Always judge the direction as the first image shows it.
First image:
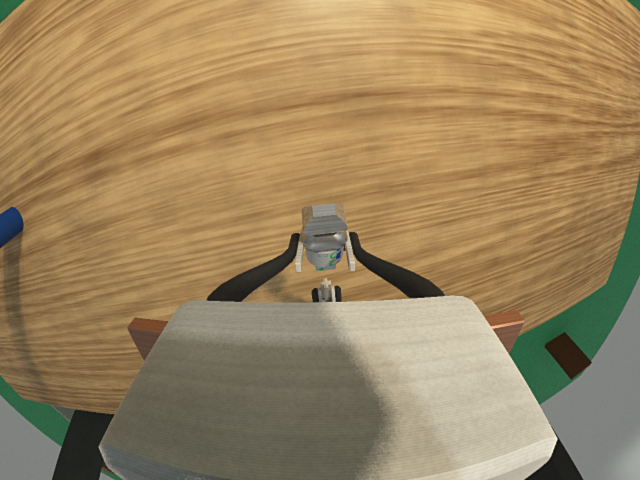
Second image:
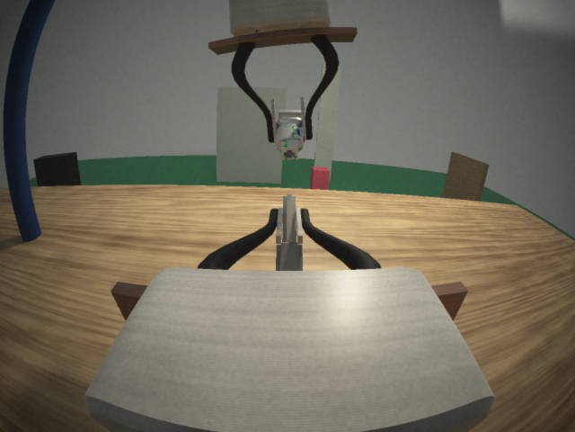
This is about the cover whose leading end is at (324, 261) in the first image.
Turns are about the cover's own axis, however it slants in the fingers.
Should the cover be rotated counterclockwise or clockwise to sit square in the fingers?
clockwise
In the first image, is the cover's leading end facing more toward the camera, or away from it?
away
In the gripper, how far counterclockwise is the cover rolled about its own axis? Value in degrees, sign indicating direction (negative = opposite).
6
